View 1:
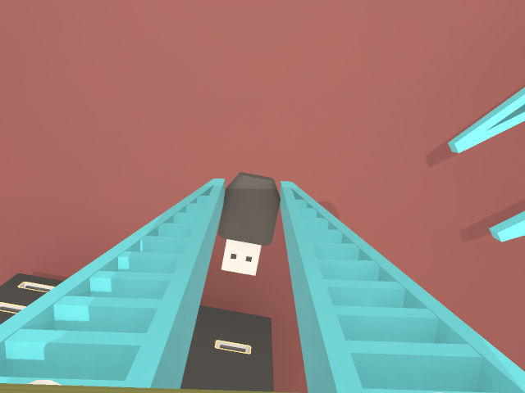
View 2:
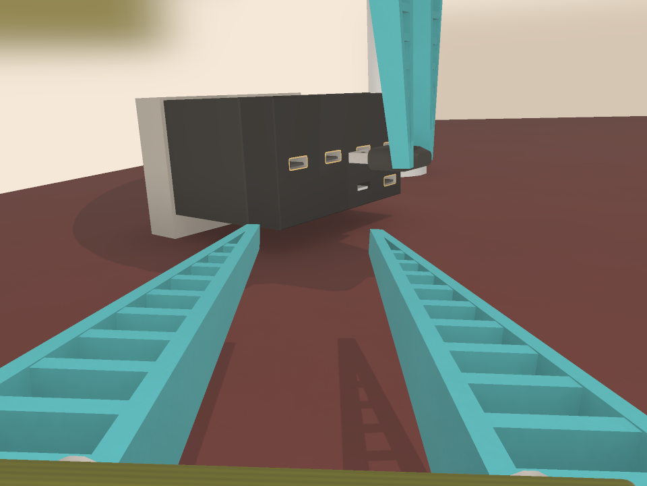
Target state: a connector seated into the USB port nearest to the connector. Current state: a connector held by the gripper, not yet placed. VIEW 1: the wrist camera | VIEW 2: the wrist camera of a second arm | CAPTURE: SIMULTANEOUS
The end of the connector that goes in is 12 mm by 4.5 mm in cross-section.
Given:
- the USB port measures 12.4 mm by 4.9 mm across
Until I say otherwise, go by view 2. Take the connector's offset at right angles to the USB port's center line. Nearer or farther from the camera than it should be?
farther
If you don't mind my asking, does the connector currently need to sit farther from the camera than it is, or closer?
closer
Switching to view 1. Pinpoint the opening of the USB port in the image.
[233, 346]
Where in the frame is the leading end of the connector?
[238, 270]
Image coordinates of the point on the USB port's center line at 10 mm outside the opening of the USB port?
[237, 322]
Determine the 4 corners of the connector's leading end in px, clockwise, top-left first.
[221, 265], [255, 271], [255, 276], [221, 270]
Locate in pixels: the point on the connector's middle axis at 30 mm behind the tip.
[254, 188]
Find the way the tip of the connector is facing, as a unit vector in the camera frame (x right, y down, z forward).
[-0.19, 0.96, 0.21]
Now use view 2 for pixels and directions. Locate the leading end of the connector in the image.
[356, 156]
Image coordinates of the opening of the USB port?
[298, 163]
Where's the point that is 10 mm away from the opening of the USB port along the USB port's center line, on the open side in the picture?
[314, 163]
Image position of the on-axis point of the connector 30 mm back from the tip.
[415, 158]
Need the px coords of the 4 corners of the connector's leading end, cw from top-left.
[348, 152], [363, 149], [364, 159], [348, 163]
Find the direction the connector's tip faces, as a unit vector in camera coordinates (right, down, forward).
[-0.78, -0.14, 0.61]
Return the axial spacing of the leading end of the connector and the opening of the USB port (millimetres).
31.4 mm
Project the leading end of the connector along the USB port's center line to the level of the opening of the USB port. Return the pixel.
[302, 153]
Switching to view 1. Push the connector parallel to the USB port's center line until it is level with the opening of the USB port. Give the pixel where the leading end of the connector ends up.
[223, 351]
